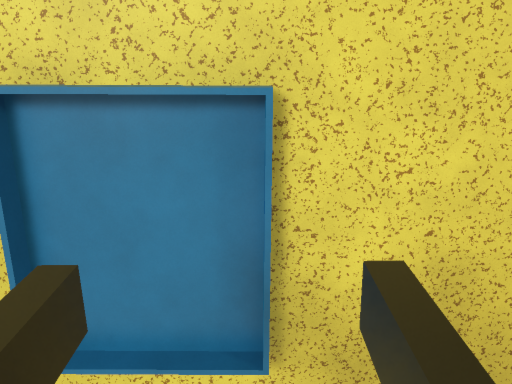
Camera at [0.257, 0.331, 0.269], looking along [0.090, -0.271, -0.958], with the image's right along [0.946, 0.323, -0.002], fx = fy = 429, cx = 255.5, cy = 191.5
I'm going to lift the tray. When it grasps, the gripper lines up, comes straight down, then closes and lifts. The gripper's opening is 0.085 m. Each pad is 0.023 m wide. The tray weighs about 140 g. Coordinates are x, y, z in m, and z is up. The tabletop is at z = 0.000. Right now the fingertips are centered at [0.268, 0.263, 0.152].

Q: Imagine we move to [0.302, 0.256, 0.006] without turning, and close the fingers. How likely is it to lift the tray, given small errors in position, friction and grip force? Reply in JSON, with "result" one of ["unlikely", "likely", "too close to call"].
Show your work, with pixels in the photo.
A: Open fingertips: [219, 203] and [351, 201]
Their height above the table: 0.006 m
Way in: clear.
The fingers overlap it by 0.017 m from their tips.
Width at the pads: 0.004 m
Once gripped, the pads press on it head-on.
Weight: about 140 g
Center of mass: [143, 234], 0.085 m horizontally from the middle of where it's gripped
The pads can hold that.
Answer: {"result": "likely"}

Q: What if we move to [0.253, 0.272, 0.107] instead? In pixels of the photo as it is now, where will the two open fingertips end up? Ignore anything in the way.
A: [92, 209] and [306, 206]

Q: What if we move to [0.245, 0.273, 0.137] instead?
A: [39, 228] and [296, 225]

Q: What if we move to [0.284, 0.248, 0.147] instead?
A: [125, 341] and [381, 338]
